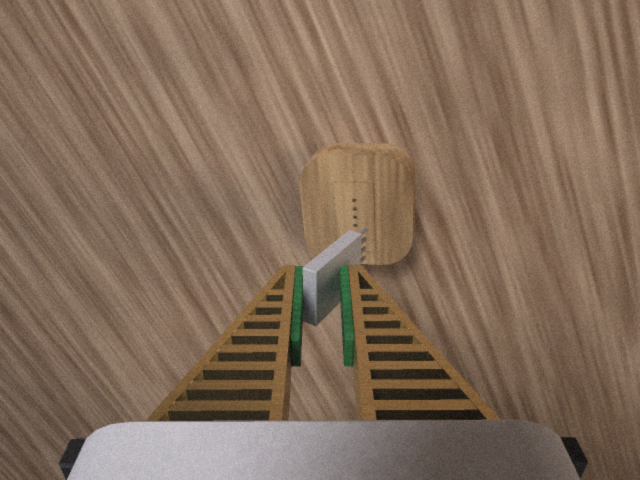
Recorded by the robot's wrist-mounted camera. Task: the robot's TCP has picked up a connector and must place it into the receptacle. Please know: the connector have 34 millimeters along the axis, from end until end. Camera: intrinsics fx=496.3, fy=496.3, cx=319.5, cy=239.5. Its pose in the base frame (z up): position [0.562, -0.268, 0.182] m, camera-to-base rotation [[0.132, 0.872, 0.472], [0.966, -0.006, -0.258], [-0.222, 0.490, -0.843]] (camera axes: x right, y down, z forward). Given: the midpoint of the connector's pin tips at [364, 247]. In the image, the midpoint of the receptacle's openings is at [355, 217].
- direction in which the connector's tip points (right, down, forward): [0.53, -0.40, 0.75]
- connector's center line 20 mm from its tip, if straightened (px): [355, 281]
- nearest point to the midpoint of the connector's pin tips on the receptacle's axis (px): [342, 252]
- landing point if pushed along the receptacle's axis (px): [374, 213]
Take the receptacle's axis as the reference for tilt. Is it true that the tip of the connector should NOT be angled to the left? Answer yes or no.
no
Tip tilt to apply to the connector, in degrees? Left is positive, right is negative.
+18.8°
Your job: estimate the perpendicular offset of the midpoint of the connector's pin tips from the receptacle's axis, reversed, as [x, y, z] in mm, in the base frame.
[1.8, -7.8, 0.0]
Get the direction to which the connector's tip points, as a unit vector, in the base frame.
[0.07, 0.32, -0.95]
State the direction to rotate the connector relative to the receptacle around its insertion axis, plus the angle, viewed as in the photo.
counterclockwise, 4.2°
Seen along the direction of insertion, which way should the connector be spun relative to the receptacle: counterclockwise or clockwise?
It should be spun counterclockwise.
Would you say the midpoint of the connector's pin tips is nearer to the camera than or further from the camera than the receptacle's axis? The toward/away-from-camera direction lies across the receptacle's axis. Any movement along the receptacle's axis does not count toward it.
nearer
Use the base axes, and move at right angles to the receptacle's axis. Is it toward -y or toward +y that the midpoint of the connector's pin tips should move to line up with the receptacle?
-y
